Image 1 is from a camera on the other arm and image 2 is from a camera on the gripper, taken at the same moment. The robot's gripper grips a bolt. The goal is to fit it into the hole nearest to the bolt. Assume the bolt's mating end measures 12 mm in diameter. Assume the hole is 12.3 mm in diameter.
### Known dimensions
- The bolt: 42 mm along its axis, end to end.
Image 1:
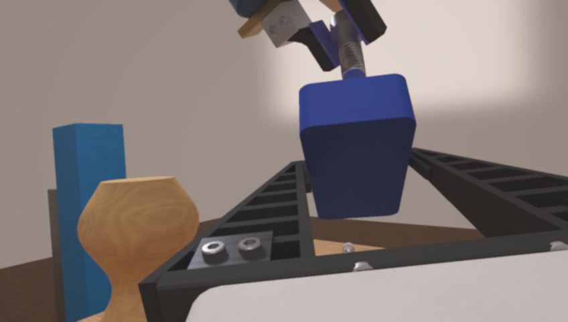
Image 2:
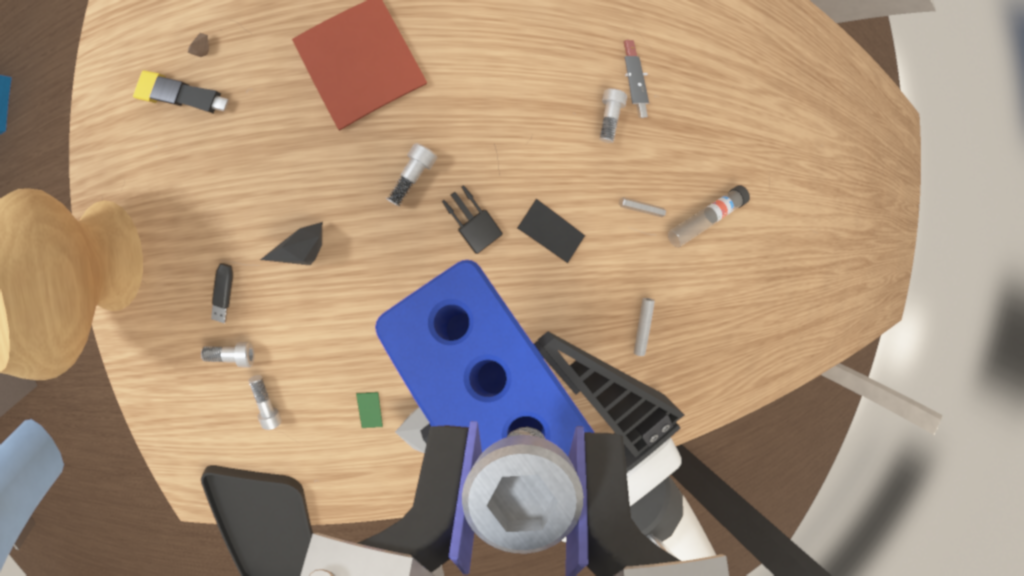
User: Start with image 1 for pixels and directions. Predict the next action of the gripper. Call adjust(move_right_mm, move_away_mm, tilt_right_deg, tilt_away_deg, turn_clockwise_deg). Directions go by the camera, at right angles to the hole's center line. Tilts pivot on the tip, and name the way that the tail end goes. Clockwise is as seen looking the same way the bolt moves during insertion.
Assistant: adjust(-0.1, 0.0, 0, 0, 0)
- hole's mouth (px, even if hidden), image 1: (358, 114)
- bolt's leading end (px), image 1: (354, 77)
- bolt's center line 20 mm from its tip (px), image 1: (350, 49)
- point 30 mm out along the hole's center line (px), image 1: (352, 67)
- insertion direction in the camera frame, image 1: [-0.01, 0.84, -0.54]
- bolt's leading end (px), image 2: (525, 449)
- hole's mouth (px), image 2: (526, 435)
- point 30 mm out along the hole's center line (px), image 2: (524, 455)
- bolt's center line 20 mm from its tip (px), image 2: (524, 468)
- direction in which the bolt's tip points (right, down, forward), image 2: [0.06, 0.21, 0.98]
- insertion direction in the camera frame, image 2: [0.06, 0.22, 0.97]
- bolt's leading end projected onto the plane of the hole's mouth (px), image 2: (526, 435)
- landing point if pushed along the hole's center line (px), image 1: (359, 114)
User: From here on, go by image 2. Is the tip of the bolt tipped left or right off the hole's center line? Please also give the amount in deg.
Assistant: 0 degrees
